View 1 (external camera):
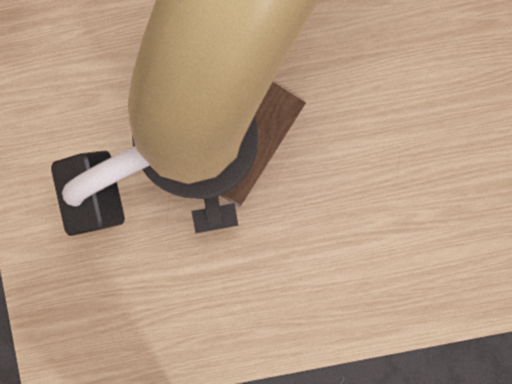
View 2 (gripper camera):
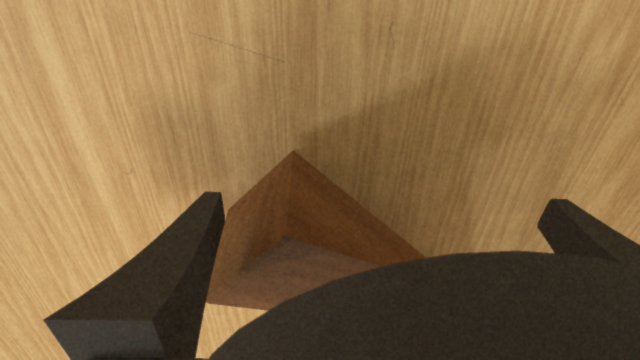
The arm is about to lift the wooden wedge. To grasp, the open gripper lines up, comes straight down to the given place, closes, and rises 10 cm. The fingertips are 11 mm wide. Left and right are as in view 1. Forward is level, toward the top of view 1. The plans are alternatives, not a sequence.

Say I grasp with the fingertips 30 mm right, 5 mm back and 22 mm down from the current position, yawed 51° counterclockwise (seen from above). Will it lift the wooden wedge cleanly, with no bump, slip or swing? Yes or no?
No

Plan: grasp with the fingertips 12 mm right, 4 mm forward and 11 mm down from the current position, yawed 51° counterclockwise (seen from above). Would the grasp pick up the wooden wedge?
Yes.

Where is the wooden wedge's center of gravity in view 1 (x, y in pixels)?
[245, 157]

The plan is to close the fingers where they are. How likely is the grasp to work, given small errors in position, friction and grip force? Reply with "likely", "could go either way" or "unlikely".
unlikely

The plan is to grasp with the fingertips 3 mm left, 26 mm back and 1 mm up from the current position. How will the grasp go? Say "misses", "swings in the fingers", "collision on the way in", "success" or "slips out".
slips out

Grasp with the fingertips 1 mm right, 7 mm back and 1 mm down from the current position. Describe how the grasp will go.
It slips out as the fingers close.
